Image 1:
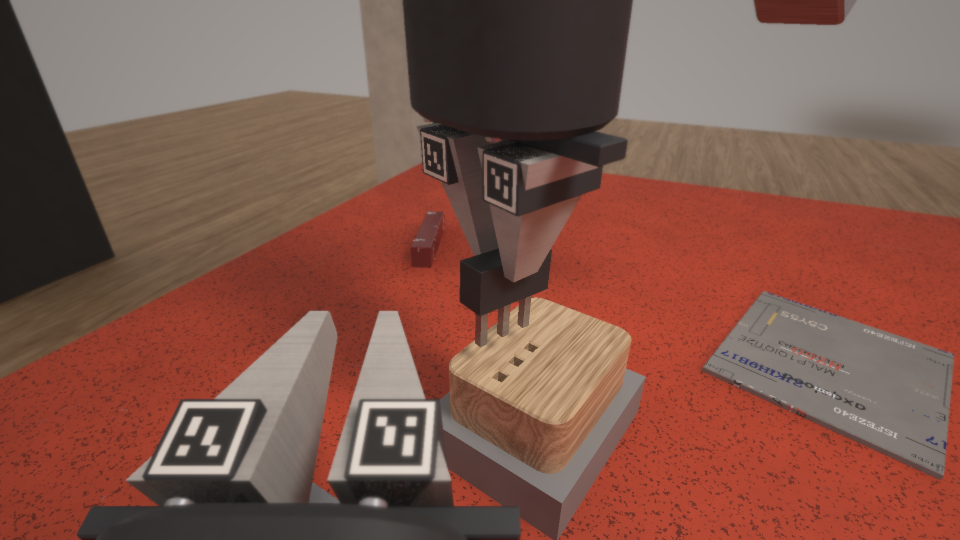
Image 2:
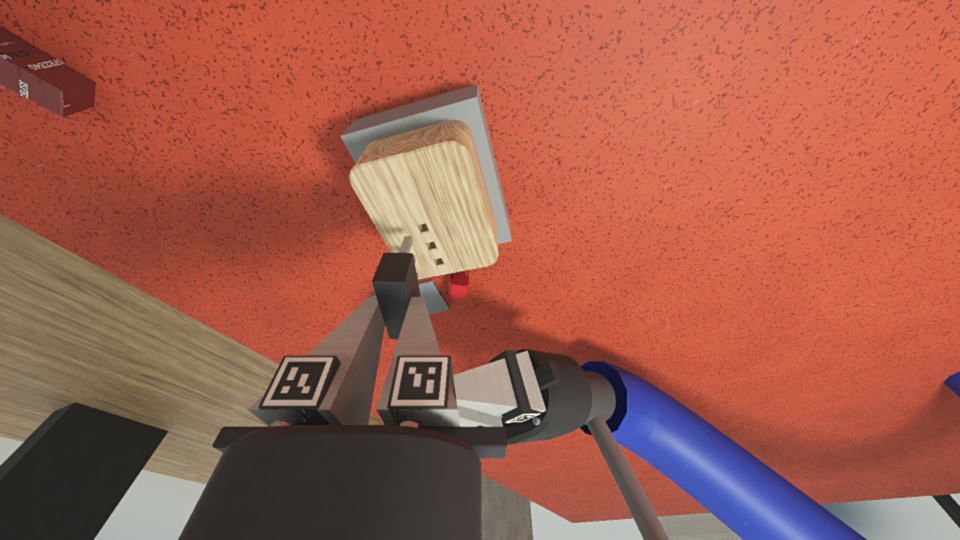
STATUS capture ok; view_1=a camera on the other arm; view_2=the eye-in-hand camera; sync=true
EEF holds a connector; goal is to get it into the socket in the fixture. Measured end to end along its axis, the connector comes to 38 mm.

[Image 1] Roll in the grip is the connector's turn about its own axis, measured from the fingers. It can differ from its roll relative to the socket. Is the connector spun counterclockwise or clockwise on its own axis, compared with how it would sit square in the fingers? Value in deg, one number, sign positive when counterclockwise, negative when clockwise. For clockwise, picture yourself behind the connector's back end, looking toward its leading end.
0
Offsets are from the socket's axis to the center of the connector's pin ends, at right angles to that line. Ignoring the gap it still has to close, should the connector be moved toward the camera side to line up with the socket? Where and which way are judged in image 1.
Yes
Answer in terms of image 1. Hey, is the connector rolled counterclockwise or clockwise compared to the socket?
clockwise
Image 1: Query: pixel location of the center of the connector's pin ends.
[502, 334]
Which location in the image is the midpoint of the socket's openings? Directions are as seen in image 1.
[515, 360]
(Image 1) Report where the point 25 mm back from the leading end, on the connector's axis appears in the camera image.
[505, 283]
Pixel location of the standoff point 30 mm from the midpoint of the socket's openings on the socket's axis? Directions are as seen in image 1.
[519, 301]
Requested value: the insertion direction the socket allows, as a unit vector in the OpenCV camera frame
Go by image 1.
[-0.01, 0.88, 0.48]
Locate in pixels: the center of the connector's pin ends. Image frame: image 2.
[412, 257]
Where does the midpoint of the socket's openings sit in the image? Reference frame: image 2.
[430, 246]
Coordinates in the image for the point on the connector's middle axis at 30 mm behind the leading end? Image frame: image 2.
[400, 299]
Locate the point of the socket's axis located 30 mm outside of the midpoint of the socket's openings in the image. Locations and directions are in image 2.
[423, 286]
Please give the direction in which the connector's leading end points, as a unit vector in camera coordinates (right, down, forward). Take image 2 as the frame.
[0.02, -0.66, 0.75]
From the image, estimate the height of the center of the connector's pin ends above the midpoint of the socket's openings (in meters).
0.0089 m
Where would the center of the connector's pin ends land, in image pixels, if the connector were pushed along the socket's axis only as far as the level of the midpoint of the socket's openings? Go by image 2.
[414, 246]
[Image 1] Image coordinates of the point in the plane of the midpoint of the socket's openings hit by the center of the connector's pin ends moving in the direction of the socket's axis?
[502, 350]
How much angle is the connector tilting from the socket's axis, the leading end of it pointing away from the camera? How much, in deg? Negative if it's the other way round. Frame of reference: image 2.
2
